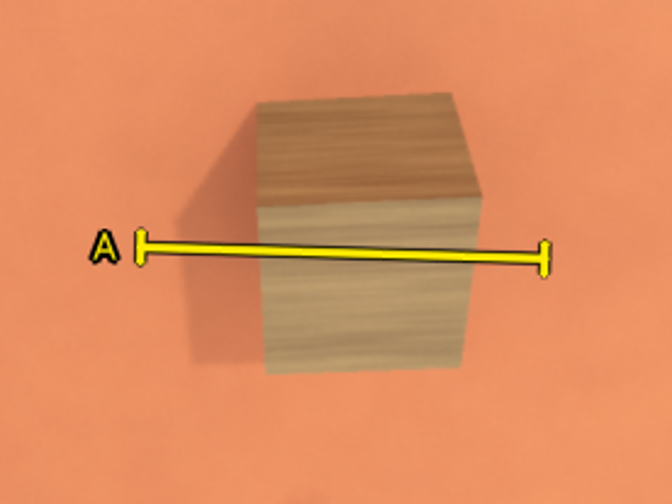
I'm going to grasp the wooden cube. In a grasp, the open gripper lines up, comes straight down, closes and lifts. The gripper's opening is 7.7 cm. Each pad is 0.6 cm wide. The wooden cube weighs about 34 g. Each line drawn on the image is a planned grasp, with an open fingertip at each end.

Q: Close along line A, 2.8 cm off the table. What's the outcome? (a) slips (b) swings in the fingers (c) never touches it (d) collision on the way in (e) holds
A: e
